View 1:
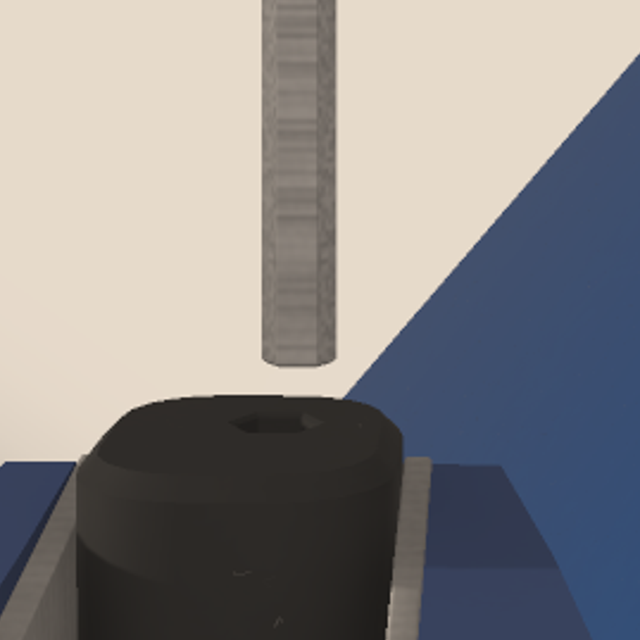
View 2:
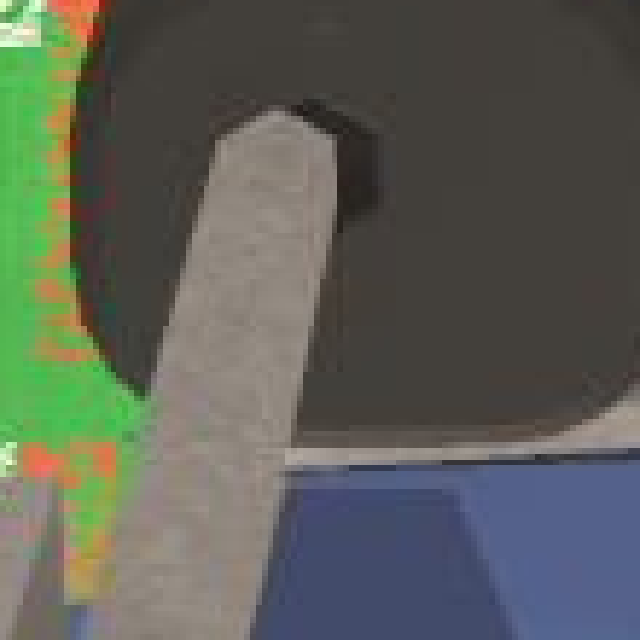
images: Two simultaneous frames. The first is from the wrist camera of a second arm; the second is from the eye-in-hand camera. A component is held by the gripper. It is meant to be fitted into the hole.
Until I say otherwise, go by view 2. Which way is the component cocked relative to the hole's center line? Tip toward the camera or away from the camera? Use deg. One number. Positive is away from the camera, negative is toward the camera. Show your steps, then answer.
If it were straight, the component would be seen about 20° from end-on
It's seen about 20° from end-on
Its tail end leans 20 - 20 = 0°
Answer: 0
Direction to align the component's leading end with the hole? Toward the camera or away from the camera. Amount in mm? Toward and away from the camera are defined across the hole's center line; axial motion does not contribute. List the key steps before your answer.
View 2: tip at [278, 168], hole at [310, 170]
View 1: tip at [299, 363], hole at [276, 422]
Let g be the gap along the axis, d the offset away from view 2's camera, and s the offset to the right in view 2
s ≈ -1.2 mm
In view 2 it looks 0.1 mm out along the axis: 0.33 g + 0.94 d + 0.01 s = 0.1
In view 1 it looks 4.1 mm out along the axis: 0.97 g + 0.06 d - 0.23 s = 4.1
Solving: g = 4.0 mm, d = -1.3 mm
Answer: 1.3 mm away
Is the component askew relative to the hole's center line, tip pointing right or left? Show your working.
Tip at [278, 168]
30 mm back along its center line: [206, 474]
If it were straight, that would be at [234, 471]
The difference has a component of 27.5 px left
At about 30.36 px/mm, that's 27.5 / 30.36 = 0.9 mm
Its tail end leans asin(0.9 / 30) = 2° that way, so its tip points right
Answer: Right
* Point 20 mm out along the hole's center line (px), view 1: [275, 136]
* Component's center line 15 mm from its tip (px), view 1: [299, 148]
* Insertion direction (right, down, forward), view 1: [-0.01, 1.00, 0.09]
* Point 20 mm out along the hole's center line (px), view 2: [286, 357]
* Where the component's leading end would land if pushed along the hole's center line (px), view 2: [283, 134]
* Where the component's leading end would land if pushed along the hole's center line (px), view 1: [299, 419]
